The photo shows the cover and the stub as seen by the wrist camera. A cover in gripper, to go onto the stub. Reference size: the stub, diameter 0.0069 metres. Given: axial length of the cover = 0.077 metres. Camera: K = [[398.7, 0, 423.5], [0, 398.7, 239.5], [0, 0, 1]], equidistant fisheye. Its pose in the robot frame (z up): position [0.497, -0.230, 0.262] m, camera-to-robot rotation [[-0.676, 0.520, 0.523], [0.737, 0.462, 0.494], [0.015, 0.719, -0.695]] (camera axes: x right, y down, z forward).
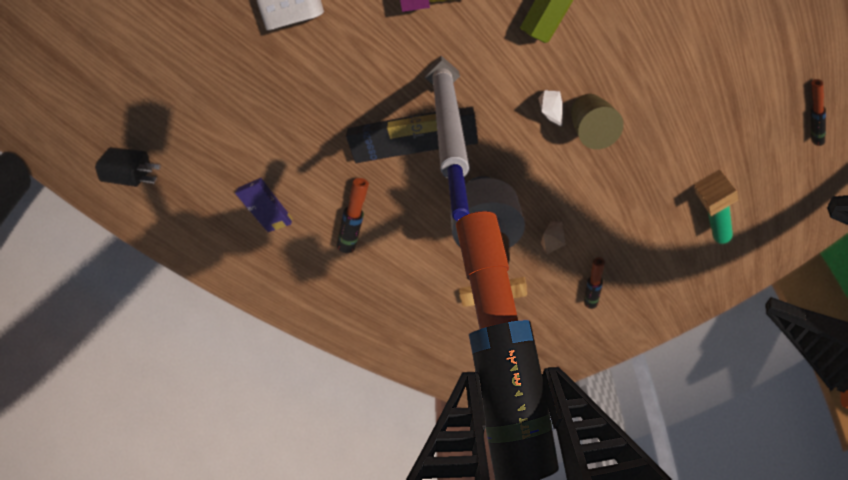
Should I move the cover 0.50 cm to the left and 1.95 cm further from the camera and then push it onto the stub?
Not yet. Swing the cover's rear end 4° to the left and 23° nearer to the camera, pivoting on its leading end. Then make that move, and push it straight on.
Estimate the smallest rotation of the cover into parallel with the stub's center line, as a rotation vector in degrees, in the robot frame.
[21, -10, 0]
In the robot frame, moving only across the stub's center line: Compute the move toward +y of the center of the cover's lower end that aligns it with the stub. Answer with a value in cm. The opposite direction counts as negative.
+1.24
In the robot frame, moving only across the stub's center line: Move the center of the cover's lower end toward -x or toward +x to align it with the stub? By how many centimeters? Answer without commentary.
1.58 cm +x
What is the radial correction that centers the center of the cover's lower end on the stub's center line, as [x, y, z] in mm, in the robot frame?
[15.8, 12.4, 0.0]
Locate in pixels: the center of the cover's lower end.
(475, 220)
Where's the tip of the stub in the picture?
(460, 216)
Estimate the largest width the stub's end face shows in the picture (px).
14
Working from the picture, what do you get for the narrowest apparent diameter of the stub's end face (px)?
10
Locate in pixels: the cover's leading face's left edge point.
(455, 224)
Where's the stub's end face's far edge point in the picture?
(461, 221)
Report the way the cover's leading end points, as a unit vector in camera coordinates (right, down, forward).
[-0.16, -0.91, 0.37]
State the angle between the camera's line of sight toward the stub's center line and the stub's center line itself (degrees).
43
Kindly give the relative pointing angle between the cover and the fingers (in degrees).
35
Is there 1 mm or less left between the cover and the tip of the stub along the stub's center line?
No
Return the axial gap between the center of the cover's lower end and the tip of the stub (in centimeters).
2.38
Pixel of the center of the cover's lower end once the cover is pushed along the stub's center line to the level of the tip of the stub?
(468, 174)
